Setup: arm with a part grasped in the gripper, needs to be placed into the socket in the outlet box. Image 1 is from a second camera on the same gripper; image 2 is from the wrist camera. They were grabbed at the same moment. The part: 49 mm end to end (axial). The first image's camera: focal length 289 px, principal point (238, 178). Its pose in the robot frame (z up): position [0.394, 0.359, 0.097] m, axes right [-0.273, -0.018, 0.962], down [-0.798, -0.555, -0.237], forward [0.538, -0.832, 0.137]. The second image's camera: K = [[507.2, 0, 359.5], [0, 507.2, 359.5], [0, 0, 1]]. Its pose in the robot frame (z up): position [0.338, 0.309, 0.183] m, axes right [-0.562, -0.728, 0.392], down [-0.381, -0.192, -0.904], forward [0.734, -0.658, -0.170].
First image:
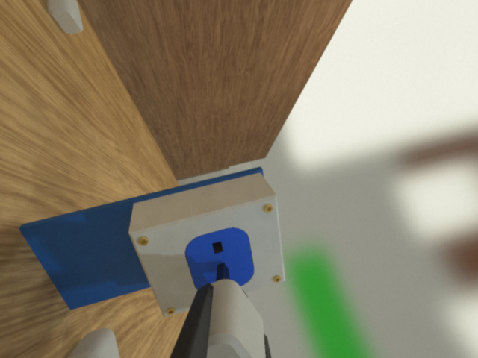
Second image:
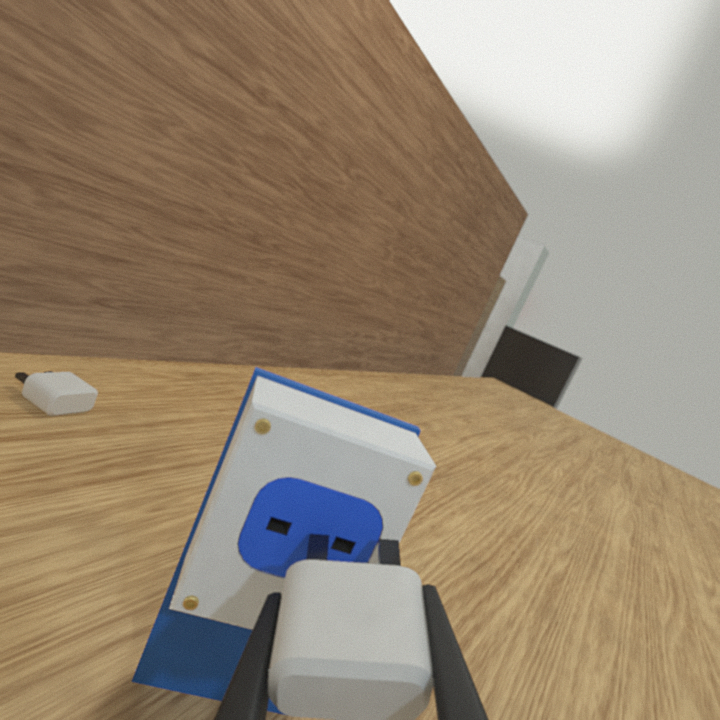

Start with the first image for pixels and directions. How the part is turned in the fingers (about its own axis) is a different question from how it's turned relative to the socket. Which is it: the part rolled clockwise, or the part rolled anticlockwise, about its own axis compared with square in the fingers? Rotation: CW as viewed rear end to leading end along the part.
Clockwise
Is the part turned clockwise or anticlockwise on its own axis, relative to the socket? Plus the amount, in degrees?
Anticlockwise, 19°
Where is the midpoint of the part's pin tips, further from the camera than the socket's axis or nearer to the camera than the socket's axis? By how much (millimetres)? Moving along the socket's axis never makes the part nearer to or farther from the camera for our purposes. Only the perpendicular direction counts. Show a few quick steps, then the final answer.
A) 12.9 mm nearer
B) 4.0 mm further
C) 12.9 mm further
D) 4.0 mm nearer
The first image: leading end at (233, 280), socket at (221, 263)
The second image: leading end at (353, 540), socket at (311, 535)
Let g be the gap along the axis, d the offset away from the first image's camera, and s the offset to the right in the first image
s ≈ 3.6 mm
In the first image it looks 10.8 mm out along the axis: 0.68 g + 0.73 d - 0.01 s = 10.8
In the second image it looks 13.2 mm across the axis (right is positive): 0.91 d + 0.41 s = 13.2
Solving: g = 2.1 mm, d = 12.9 mm
=> C
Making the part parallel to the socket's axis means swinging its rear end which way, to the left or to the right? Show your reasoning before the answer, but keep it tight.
Leading end at (233, 280)
30 mm back along its center line: (231, 328)
If it were straight, that would be at (246, 327)
The difference has a component of 14.9 px to the left
At about 2.18 px/mm, that's 14.9 / 2.18 = 6.8 mm
Its rear end leans asin(6.8 / 30) = 13° that way, so its leading end points to the right
=> Right
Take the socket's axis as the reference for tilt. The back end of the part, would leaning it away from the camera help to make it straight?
Yes
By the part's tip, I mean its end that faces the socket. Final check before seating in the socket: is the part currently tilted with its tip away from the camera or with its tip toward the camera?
It is tilted with its tip 4° away from the camera.
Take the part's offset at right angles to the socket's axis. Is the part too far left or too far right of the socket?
right
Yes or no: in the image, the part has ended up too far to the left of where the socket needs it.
No
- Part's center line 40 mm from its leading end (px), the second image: (350, 661)
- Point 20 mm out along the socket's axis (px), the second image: (314, 576)
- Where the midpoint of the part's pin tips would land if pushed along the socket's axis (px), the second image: (353, 536)
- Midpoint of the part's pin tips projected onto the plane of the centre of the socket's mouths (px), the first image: (232, 277)
